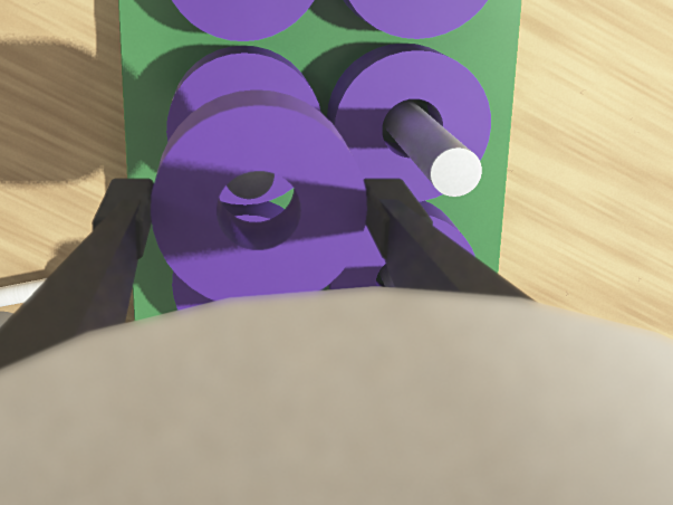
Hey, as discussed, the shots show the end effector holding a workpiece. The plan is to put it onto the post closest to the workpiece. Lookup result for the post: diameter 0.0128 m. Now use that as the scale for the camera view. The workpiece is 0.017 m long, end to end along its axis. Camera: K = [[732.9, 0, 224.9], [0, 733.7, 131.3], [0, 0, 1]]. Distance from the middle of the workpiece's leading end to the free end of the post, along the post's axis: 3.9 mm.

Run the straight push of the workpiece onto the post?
Yes. It's lined up and straight, so push it straight on.
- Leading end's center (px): (255, 186)
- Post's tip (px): (249, 175)
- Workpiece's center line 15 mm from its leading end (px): (258, 207)
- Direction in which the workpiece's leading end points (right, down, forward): [0.00, -0.25, 0.97]
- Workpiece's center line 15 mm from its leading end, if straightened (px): (258, 207)
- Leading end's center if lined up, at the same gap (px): (249, 180)
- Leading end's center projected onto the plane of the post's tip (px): (255, 181)
